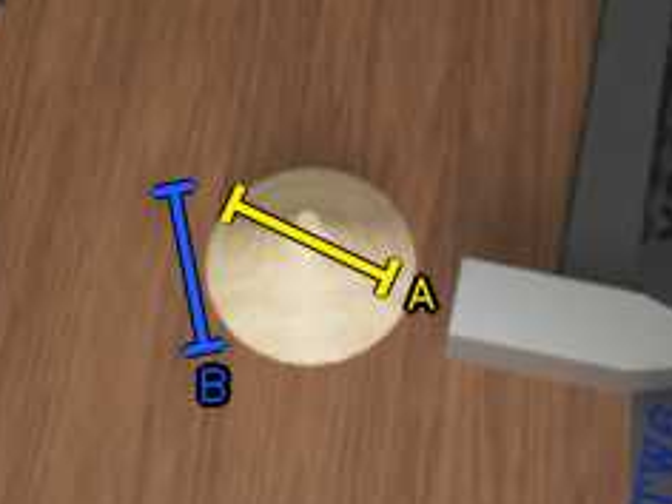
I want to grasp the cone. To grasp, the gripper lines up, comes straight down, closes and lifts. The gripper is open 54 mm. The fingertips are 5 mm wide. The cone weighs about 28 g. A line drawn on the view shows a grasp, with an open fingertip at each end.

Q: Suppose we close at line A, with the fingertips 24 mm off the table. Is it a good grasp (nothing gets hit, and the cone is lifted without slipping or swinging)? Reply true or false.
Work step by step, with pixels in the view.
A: Open fingertips: (232, 203) and (388, 277)
Way in: clear.
The fingers overlap it by 10 mm from their tips.
They meet a corner or a slope.
That's too steep for friction to hold.
Answer: false
